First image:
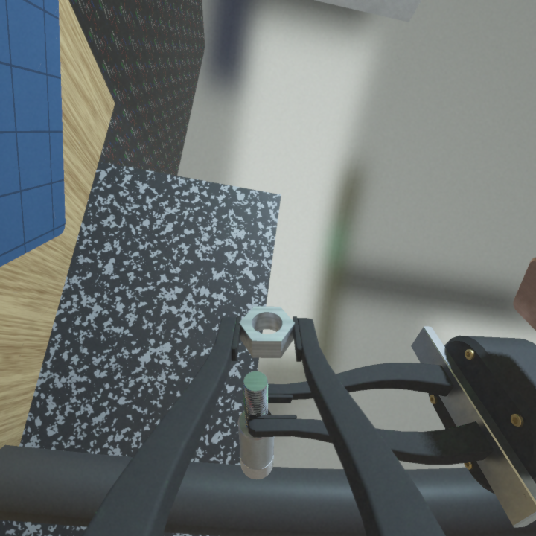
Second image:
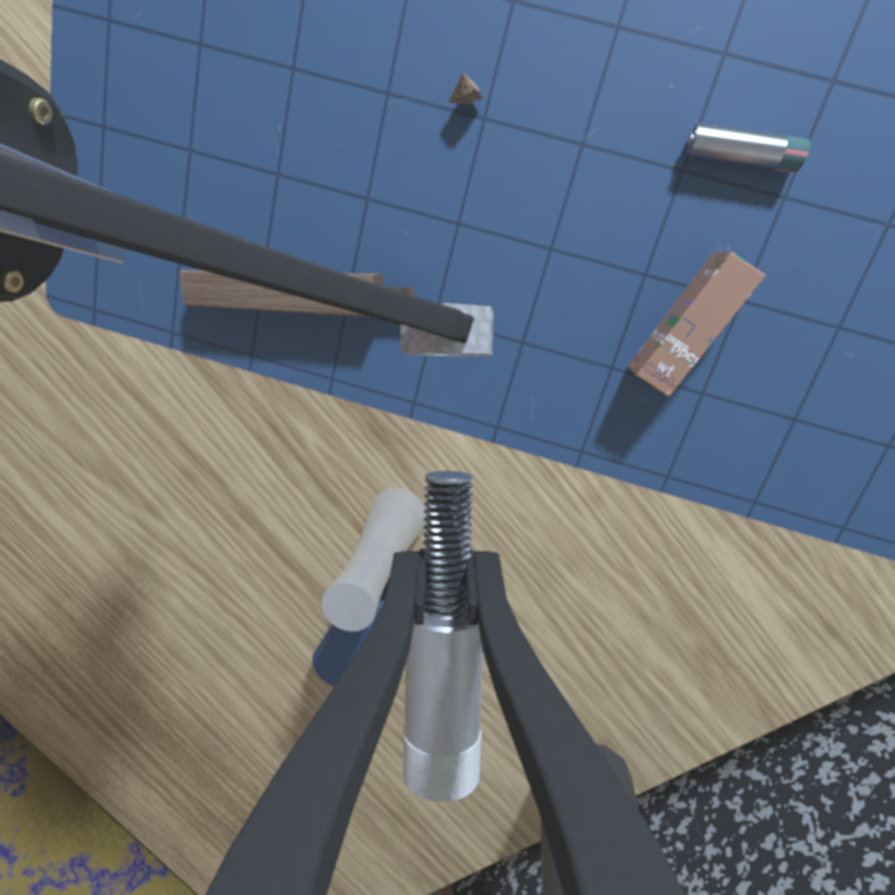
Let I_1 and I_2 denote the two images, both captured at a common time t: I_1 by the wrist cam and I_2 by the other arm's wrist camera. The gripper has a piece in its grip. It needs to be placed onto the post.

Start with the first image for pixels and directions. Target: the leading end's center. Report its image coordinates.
[266, 340]
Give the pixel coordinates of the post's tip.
[255, 380]
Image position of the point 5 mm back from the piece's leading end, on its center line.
[267, 330]
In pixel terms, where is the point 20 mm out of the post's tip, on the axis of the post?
[254, 346]
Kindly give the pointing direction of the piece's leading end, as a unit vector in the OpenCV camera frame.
[-0.01, 0.81, 0.59]
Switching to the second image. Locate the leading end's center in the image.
[447, 355]
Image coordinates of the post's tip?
[449, 474]
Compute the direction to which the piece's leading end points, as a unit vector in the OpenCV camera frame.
[-0.03, 0.99, 0.14]
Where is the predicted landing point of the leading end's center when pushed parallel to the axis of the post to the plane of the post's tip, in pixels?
[444, 478]
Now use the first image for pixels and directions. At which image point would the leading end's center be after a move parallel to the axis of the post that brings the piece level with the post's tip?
[266, 381]
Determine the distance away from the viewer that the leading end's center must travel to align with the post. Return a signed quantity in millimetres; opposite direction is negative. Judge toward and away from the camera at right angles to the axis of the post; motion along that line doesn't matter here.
0
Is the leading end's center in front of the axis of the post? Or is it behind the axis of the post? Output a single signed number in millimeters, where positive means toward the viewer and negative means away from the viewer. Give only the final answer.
0
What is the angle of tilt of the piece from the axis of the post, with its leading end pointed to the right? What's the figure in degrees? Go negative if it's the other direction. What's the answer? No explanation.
0
